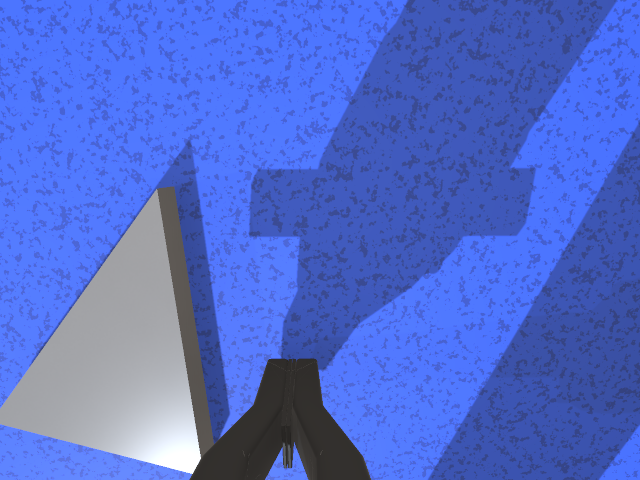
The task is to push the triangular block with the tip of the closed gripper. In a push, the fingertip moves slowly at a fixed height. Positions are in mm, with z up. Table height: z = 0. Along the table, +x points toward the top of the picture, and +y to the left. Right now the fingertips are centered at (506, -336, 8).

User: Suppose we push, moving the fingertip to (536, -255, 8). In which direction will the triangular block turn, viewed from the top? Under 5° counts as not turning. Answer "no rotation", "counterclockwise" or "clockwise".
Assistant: counterclockwise

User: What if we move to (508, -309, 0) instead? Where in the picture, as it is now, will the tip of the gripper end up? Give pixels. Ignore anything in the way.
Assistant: (221, 360)

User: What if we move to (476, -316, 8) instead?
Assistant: (238, 450)
